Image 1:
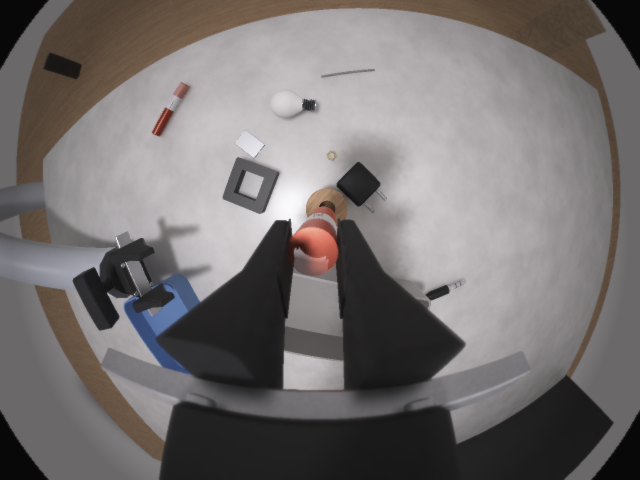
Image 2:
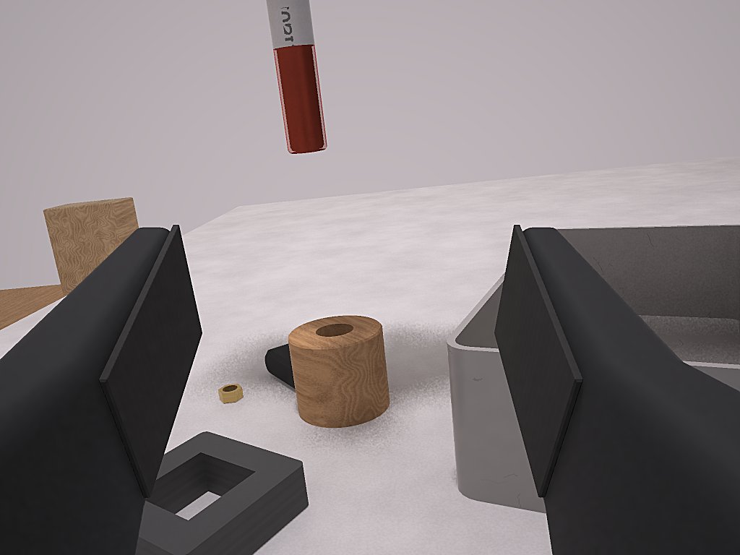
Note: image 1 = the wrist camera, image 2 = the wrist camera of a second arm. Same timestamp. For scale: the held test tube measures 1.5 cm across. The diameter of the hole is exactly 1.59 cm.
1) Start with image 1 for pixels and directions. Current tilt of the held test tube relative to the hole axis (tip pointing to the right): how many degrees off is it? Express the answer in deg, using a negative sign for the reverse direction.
+4
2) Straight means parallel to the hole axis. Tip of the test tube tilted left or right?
Right
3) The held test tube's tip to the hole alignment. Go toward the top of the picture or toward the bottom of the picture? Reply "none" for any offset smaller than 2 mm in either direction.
none
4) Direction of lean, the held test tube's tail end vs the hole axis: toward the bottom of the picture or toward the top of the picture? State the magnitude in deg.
down, 1 degree
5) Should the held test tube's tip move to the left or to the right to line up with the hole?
right
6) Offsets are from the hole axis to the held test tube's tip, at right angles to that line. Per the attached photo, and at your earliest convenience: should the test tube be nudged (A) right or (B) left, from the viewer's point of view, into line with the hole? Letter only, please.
A
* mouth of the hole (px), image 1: (327, 209)
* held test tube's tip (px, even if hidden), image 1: (323, 218)
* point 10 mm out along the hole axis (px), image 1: (327, 210)
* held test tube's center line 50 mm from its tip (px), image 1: (317, 235)
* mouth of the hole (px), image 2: (334, 329)
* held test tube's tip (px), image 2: (307, 151)
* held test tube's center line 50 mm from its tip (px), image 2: (288, 7)
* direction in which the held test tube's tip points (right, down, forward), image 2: [0.11, 0.94, 0.31]
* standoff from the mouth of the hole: 73.4 mm
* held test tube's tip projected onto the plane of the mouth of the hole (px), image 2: (331, 333)
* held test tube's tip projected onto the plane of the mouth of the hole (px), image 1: (322, 208)
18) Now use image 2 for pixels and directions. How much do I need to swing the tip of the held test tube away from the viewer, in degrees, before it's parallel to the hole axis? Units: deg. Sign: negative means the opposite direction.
-4
